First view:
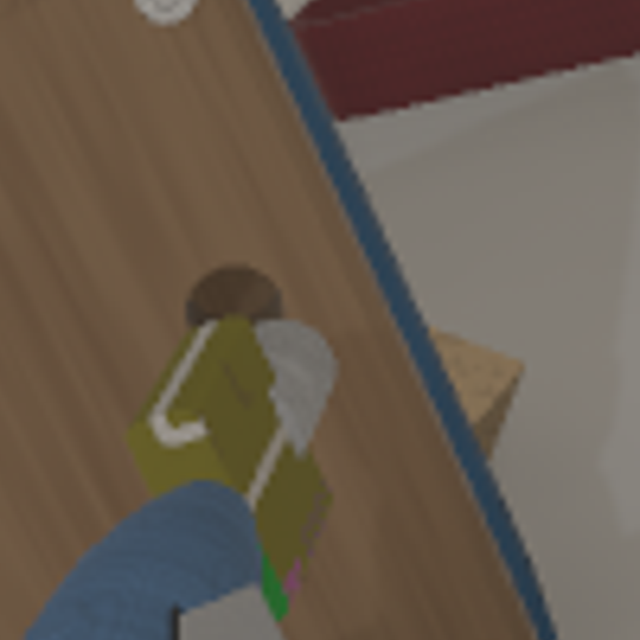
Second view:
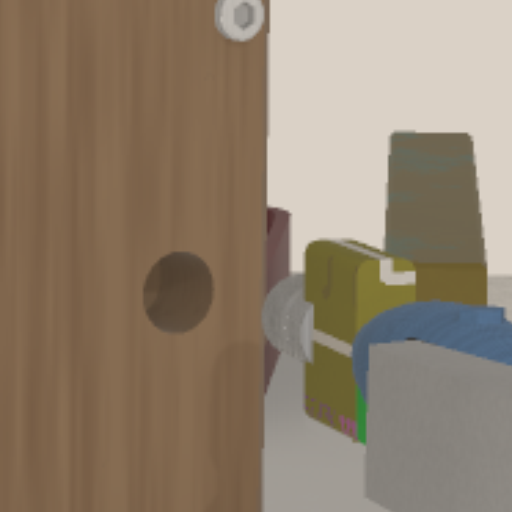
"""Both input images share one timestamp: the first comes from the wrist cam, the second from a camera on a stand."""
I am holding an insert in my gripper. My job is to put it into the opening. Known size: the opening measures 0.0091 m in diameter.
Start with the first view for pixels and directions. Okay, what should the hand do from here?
Tilt the insert's back end 15° right and 3° closer to the camera, pivoting on its tip. Shift the insert 4 mm left and 1 mm farther from the camera. Then guide it straight in.
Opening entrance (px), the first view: (234, 312)
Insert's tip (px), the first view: (285, 364)
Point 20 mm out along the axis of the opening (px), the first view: (242, 390)
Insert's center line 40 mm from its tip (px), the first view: (167, 605)
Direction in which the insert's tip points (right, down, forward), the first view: [0.26, -0.36, 0.90]
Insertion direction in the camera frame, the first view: [0.01, -0.28, 0.96]
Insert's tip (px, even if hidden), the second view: (300, 314)
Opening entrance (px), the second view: (178, 292)
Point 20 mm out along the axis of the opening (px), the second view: (278, 319)
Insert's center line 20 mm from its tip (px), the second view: (360, 341)
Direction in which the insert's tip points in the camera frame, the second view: [-0.36, -0.10, 0.93]
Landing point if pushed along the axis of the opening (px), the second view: (210, 291)
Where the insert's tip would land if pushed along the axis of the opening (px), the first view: (275, 296)

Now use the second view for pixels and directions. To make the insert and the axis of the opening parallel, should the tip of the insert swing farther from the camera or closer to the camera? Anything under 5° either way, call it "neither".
Closer
